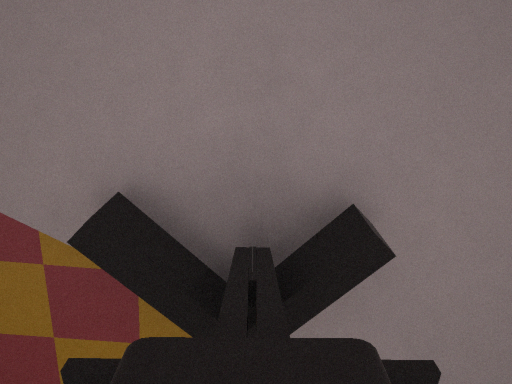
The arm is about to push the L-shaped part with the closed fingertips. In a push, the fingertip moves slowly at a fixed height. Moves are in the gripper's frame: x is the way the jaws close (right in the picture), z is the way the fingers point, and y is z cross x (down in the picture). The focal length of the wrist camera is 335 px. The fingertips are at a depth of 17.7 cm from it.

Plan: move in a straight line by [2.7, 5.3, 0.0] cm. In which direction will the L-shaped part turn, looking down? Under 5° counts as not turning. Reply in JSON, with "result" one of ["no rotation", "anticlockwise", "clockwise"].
{"result": "clockwise"}
